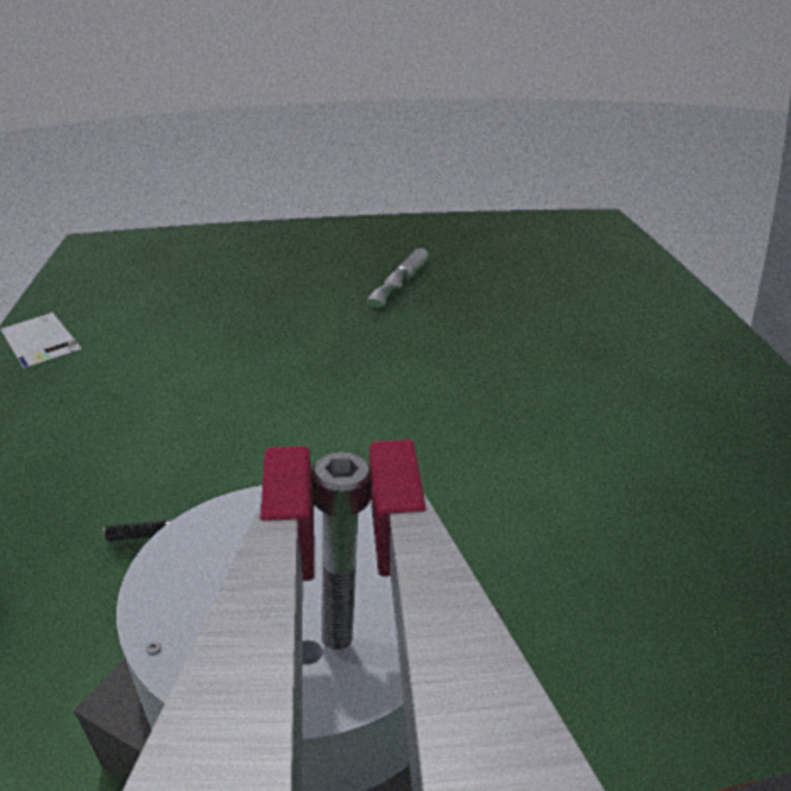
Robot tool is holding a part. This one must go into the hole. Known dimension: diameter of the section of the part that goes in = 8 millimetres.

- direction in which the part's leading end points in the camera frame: [0.01, 0.88, 0.47]
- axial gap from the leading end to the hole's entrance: 3.6 mm
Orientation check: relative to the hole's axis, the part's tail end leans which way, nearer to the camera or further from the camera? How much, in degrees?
0°
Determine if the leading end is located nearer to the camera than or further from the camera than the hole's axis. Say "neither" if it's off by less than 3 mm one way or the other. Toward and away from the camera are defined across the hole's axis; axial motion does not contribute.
neither
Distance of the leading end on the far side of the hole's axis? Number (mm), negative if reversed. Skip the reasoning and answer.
0.8
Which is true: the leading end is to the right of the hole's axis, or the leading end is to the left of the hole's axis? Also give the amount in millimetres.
right, 7.7 mm
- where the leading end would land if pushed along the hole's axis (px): [337, 648]
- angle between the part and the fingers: 90°
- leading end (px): [336, 639]
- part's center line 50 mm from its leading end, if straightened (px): [331, 487]
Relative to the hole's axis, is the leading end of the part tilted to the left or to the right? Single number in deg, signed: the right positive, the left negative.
-2
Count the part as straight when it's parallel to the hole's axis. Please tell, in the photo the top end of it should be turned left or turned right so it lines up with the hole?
left
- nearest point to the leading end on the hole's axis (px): [306, 643]
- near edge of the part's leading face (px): [337, 651]
